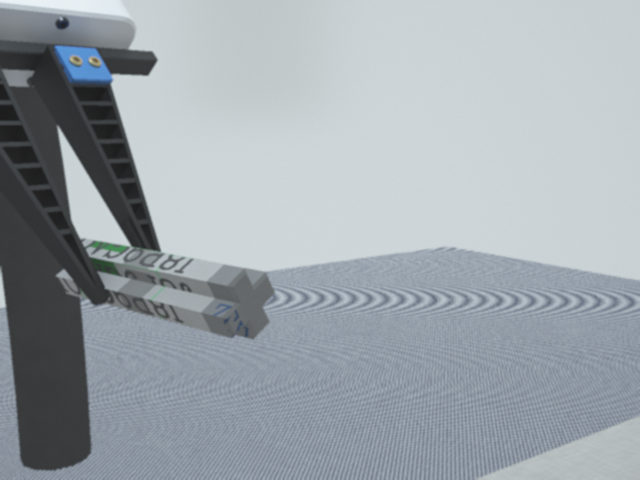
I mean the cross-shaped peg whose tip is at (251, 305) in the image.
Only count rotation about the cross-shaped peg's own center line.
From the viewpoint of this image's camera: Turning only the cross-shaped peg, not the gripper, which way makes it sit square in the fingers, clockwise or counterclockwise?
Clockwise

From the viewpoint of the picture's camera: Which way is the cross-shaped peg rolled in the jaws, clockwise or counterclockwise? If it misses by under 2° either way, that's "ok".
Counterclockwise

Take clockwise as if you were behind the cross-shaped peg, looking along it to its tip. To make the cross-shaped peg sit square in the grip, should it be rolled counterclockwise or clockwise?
Counterclockwise
